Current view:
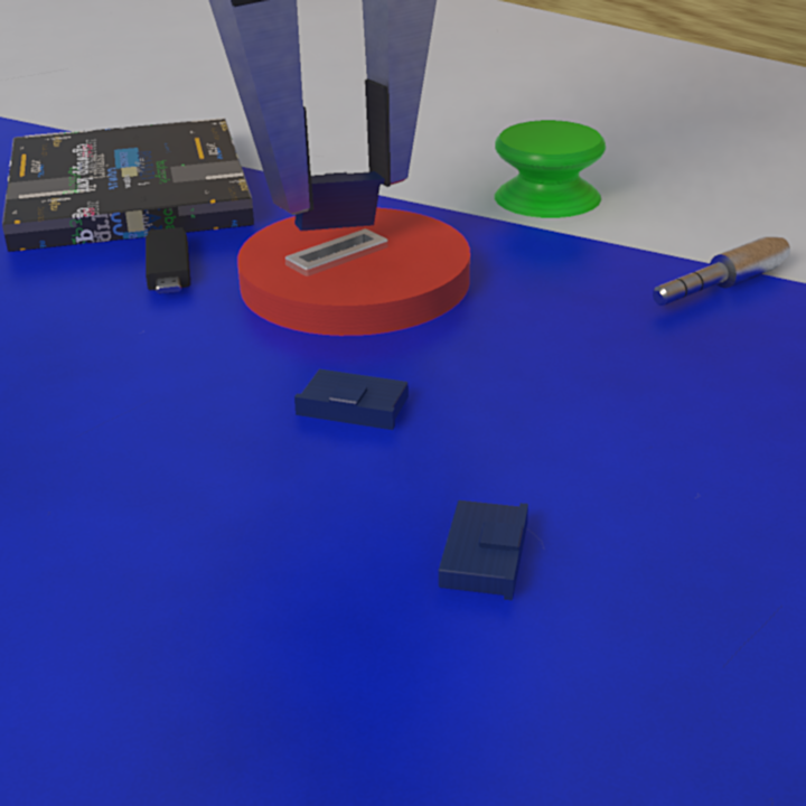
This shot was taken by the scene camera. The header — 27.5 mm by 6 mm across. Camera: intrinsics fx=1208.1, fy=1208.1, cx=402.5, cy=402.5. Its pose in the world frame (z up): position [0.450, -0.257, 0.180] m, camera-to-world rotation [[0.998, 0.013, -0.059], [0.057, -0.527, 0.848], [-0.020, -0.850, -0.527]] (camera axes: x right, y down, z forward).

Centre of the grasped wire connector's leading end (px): (334, 225)
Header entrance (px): (337, 247)
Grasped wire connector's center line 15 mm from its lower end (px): (340, 183)
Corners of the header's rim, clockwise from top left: (297, 256), (364, 233), (375, 239), (308, 262)
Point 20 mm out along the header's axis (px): (334, 190)
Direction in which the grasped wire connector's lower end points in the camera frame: [-0.16, 0.82, 0.55]
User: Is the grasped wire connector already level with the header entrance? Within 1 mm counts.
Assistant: No
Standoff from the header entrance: 6.9 mm
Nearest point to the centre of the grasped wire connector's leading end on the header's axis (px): (336, 228)
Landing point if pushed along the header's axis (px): (335, 244)
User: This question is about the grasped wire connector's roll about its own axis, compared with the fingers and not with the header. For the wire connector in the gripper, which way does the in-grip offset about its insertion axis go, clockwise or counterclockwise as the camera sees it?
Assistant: clockwise
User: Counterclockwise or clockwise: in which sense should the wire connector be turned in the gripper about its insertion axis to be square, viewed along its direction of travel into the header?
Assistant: Counterclockwise
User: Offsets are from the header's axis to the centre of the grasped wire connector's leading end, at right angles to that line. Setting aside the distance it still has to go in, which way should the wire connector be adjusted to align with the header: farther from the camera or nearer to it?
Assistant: Nearer
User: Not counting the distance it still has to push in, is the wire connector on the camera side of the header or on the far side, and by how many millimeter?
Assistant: On the far side, 2.8 mm.
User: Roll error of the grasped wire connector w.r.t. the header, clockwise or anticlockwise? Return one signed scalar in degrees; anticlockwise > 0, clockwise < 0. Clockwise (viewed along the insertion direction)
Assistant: -12.6
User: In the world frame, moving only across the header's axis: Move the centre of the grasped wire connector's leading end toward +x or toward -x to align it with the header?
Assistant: +x
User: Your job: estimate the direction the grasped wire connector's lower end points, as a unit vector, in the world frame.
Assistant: [-0.18, 0.03, -0.98]
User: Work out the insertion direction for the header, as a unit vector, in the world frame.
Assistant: [0.00, 0.00, -1.00]
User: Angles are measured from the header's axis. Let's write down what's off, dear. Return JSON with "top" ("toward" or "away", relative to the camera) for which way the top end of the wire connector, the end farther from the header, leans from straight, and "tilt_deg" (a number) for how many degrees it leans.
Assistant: {"top": "toward", "tilt_deg": 2.9}
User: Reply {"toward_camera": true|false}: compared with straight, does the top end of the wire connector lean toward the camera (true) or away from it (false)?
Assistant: {"toward_camera": true}
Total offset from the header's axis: 2.8 mm
